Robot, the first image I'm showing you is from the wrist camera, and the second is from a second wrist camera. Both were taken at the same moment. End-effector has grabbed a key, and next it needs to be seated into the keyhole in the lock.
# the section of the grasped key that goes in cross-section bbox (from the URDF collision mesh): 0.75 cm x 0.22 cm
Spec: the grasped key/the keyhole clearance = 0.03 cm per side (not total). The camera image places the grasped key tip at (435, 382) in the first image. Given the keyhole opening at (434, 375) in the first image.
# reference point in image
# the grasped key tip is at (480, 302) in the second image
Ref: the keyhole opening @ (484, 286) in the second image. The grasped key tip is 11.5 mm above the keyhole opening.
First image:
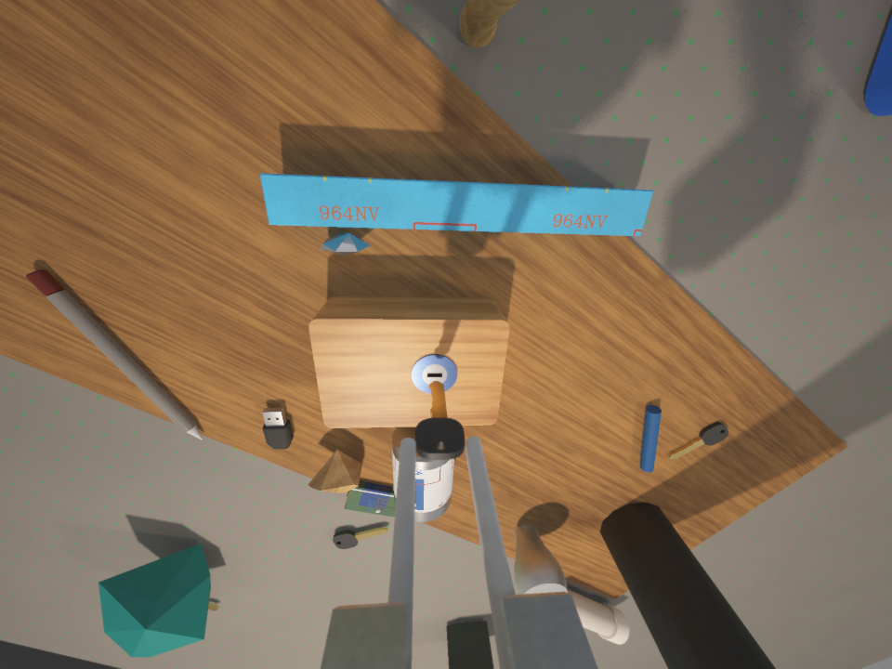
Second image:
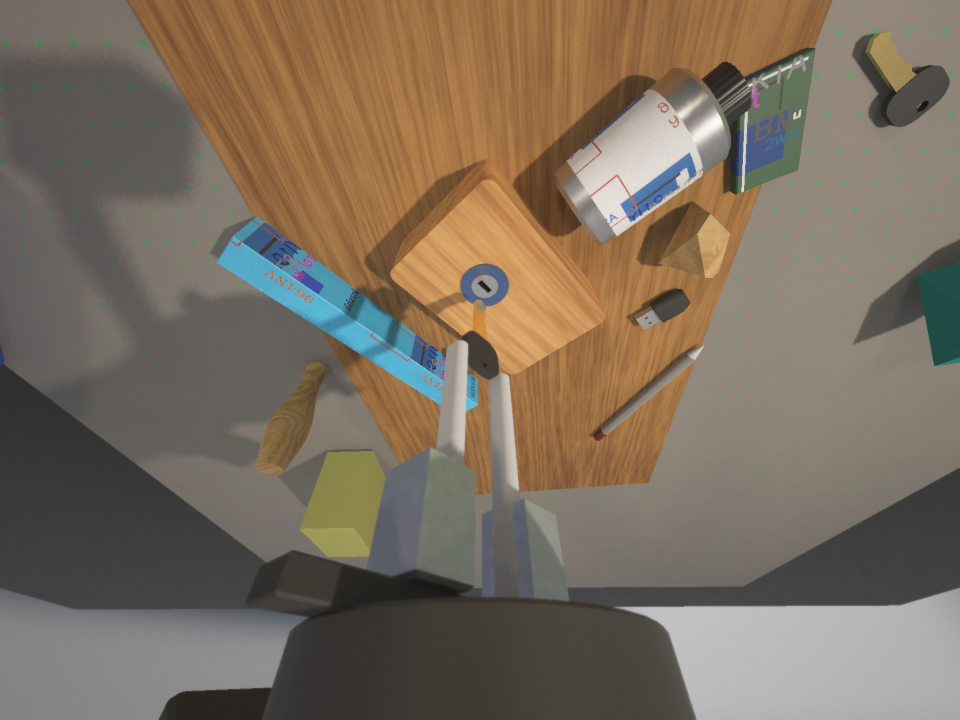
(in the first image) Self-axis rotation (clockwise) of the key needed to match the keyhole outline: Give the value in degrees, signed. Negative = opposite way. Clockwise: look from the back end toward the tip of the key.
0
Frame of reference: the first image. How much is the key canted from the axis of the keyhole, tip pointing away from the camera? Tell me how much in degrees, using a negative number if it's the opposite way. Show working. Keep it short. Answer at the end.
If it were straight, the key would be seen about 35° from end-on
It's seen about 35° from end-on
Its back end leans 35 - 35 = 0°
Final answer: 0
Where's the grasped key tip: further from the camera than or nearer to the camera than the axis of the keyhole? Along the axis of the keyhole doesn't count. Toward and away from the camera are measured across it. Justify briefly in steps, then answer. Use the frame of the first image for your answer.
The first image: tip at (435, 382), keyhole at (434, 375)
The second image: tip at (480, 302), keyhole at (484, 286)
Let g be the gap along the axis, d the offset away from the first image's camera, and s the offset to the right in the first image
s ≈ 0.4 mm
In the first image it looks 3.8 mm out along the axis: 0.55 g + 0.83 d = 3.8
In the second image it looks 7.6 mm out along the axis: 0.53 g - 0.61 d - 0.59 s = 7.6
Solving: g = 11.4 mm, d = -3.0 mm
Final answer: Nearer
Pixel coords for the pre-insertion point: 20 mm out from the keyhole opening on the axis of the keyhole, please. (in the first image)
(436, 398)
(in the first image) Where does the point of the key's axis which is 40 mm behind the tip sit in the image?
(440, 442)
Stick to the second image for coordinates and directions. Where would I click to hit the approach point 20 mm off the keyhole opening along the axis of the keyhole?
(485, 309)
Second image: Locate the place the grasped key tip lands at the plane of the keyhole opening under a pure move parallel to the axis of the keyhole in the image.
(480, 289)
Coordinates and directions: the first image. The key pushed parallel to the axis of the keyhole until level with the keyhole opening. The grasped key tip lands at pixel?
(435, 370)
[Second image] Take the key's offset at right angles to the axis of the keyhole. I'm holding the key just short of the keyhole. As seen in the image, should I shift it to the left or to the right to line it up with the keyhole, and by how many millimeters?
To the right, 2.3 mm
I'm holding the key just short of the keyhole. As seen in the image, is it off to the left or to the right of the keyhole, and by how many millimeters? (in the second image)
To the left, 2.3 mm
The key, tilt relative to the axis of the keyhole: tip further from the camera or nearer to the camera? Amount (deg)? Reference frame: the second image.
0°
